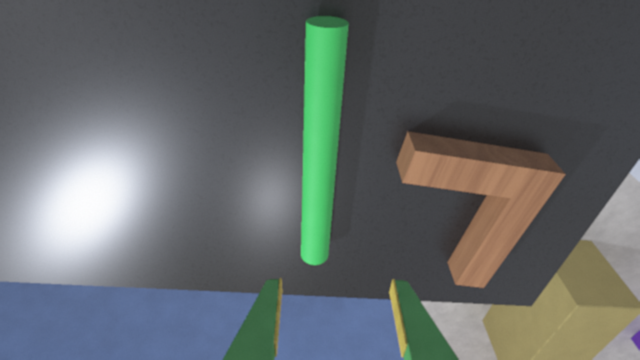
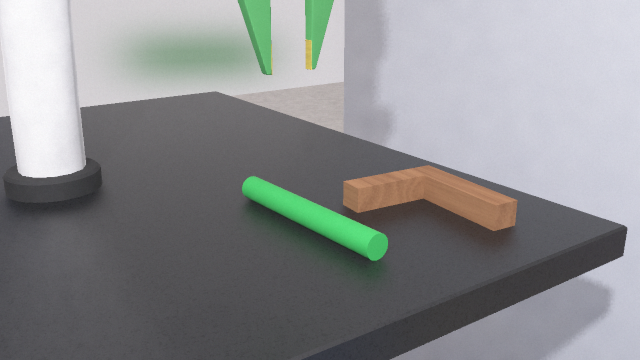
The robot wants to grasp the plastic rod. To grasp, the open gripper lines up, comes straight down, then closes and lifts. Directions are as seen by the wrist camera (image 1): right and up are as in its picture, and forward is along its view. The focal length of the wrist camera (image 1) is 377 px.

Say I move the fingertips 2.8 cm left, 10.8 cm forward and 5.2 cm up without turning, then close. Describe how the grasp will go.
A finger hits the plastic rod on the way in.
